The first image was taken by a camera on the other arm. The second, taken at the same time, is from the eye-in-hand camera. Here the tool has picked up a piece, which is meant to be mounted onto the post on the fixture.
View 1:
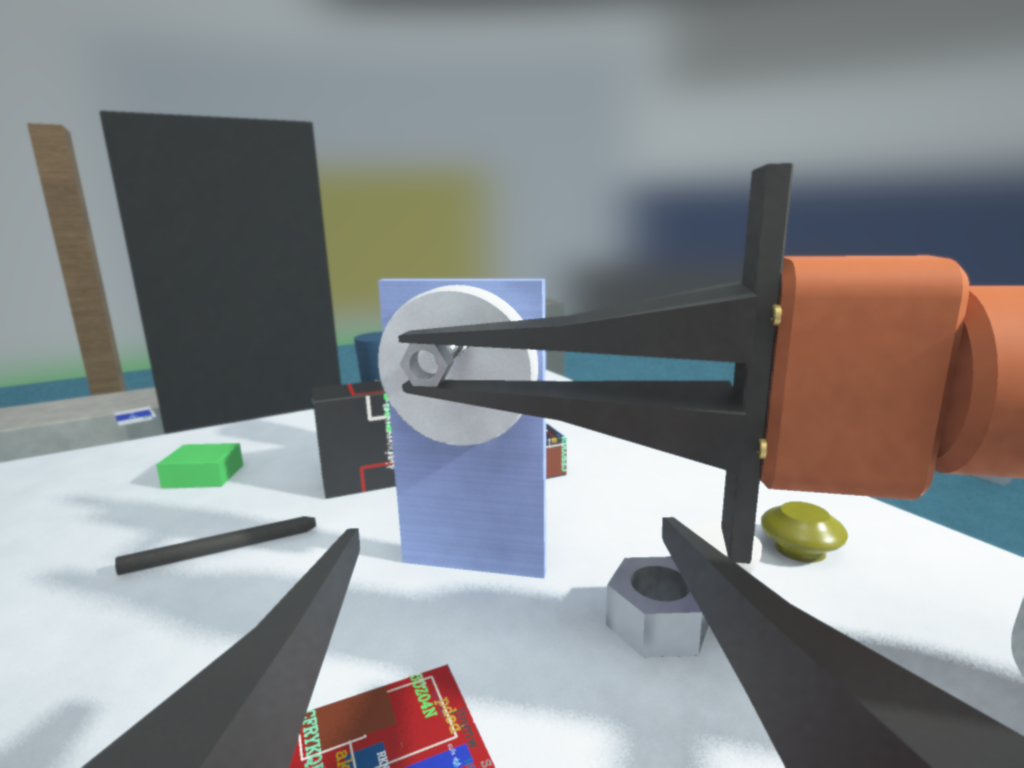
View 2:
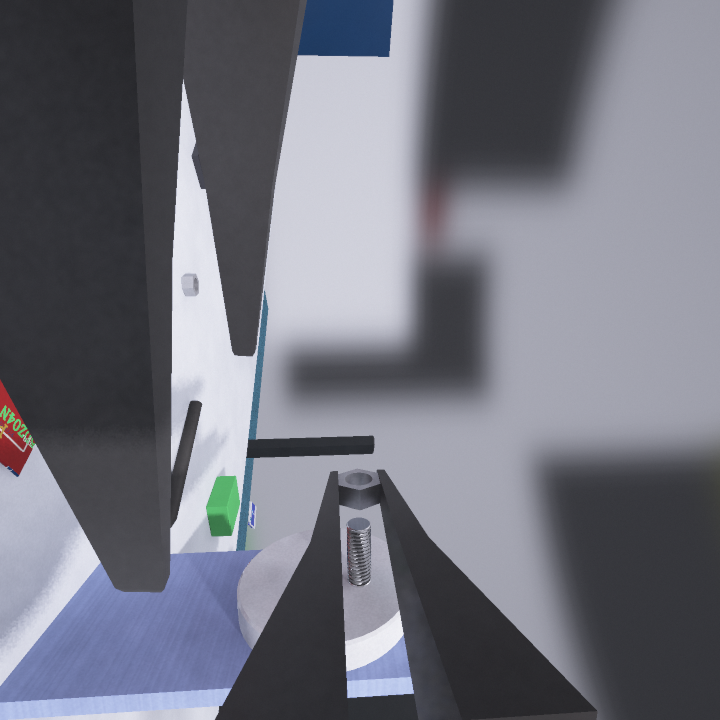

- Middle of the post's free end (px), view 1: (441, 353)
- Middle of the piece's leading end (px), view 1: (431, 359)
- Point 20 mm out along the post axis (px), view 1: (417, 369)
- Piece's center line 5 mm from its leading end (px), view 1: (425, 363)
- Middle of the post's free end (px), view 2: (358, 523)
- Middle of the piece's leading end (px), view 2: (358, 498)
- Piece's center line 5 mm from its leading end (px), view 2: (358, 484)
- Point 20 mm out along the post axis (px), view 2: (358, 465)
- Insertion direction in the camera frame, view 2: [0.01, 0.98, 0.20]
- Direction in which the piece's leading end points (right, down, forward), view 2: [0.01, 0.98, 0.21]
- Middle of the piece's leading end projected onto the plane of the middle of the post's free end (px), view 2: (359, 523)
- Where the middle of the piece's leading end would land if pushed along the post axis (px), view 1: (440, 352)
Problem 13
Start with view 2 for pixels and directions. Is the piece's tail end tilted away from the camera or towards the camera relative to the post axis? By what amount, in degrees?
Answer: 0°
